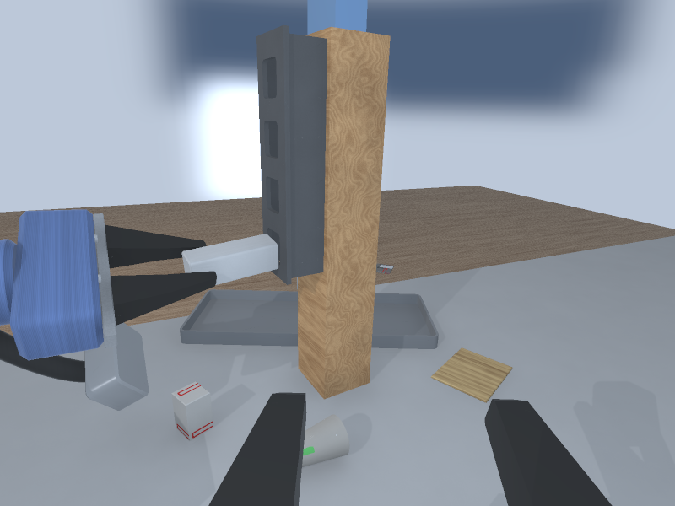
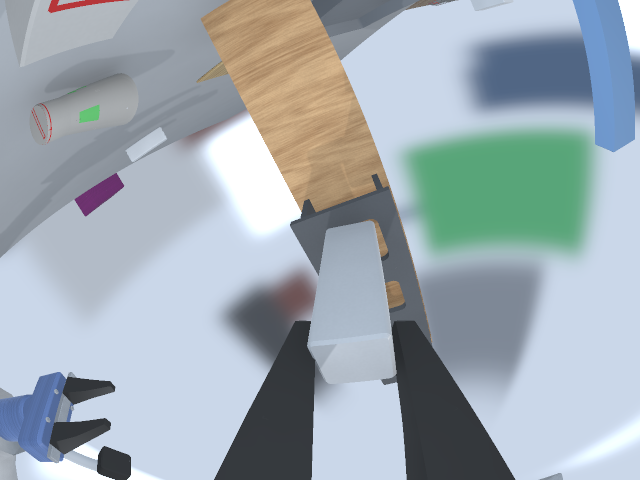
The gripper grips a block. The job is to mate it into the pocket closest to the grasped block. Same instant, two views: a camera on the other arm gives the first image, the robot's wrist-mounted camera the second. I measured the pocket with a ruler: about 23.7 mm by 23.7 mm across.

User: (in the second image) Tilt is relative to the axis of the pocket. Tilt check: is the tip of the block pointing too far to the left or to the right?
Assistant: right
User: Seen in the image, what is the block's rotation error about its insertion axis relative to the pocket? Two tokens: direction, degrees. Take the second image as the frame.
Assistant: clockwise 8
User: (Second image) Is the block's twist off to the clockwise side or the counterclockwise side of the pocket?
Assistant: clockwise
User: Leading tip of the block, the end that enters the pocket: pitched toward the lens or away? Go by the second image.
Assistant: Away
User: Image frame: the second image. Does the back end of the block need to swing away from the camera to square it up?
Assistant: Yes
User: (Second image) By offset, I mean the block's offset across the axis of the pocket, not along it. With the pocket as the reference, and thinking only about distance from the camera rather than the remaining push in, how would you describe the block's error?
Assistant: Closer to the camera than the target
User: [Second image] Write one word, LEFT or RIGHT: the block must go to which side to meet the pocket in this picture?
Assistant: RIGHT
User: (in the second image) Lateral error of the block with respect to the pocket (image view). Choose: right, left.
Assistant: Left
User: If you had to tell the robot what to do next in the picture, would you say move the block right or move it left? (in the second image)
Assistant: I'd say move it right.
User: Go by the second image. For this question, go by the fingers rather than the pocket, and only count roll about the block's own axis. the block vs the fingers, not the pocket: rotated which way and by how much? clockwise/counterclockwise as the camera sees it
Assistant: counterclockwise, 17°
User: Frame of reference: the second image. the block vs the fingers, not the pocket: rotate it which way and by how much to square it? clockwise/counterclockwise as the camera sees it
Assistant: clockwise, 17°
